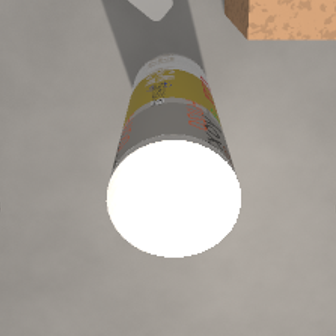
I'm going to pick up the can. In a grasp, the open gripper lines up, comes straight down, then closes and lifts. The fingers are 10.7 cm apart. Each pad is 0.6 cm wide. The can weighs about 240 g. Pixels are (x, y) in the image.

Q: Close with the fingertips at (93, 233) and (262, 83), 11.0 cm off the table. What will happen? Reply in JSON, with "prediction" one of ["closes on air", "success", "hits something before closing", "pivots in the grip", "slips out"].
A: {"prediction": "success"}
